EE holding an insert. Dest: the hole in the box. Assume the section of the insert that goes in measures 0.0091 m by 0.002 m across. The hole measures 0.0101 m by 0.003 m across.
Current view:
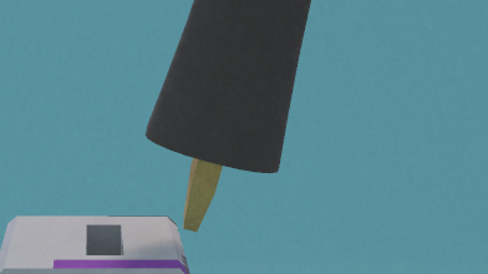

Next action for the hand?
Tilt the insert's tail end 14° left, pivoting on its tip. Roll it 5° counterclockwise, as seen from its tail end. Shift the insert 7 mm left and 1 mm toward the camera. Then push it straight in.
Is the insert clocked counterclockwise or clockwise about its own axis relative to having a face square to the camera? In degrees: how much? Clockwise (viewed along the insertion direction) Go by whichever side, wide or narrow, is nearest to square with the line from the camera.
Counterclockwise, 3°
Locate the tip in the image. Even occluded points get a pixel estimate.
[190, 223]
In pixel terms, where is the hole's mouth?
[104, 239]
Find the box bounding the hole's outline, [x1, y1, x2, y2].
[86, 224, 123, 255]
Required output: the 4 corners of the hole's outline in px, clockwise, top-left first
[86, 224], [121, 224], [123, 255], [86, 255]
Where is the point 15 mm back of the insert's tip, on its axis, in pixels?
[239, 44]
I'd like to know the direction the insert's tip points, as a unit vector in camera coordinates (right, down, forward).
[-0.24, 0.92, 0.32]
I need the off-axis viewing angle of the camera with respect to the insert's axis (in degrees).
78°
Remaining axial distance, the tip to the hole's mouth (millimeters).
1 mm
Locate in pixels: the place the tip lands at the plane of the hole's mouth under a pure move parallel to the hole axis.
[189, 238]
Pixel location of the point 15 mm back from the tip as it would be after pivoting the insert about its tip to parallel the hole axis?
[194, 38]
